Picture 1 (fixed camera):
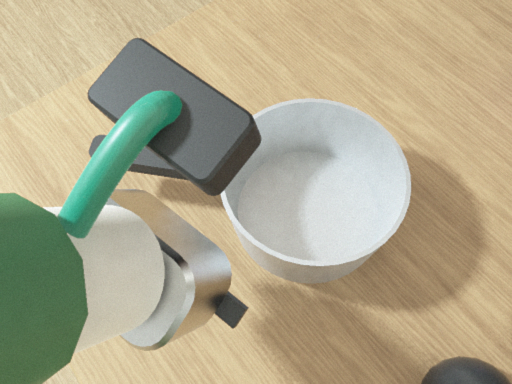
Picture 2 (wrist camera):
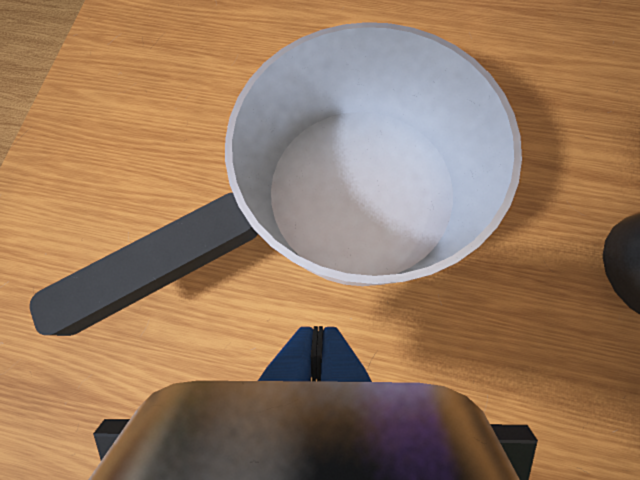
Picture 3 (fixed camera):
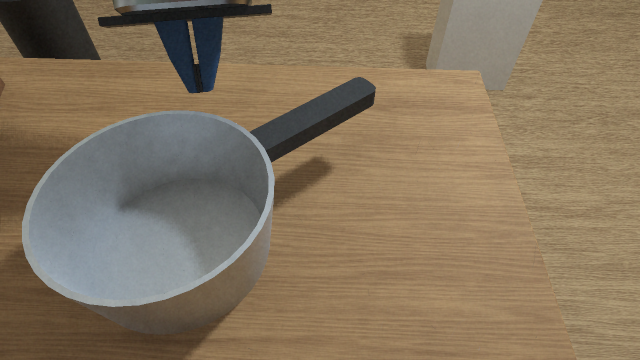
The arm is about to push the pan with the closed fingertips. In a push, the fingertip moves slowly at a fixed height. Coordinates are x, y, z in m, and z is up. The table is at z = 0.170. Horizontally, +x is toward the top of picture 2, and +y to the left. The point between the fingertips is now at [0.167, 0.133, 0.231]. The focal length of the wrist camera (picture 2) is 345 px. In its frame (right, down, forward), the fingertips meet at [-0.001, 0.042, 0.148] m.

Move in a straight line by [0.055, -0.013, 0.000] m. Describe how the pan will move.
It slides along with almost no turn.

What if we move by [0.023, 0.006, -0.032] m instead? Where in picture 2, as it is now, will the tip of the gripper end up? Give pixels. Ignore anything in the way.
[310, 293]

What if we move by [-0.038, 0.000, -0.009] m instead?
[319, 432]

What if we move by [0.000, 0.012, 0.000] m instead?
[291, 338]

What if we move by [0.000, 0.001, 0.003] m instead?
[315, 337]
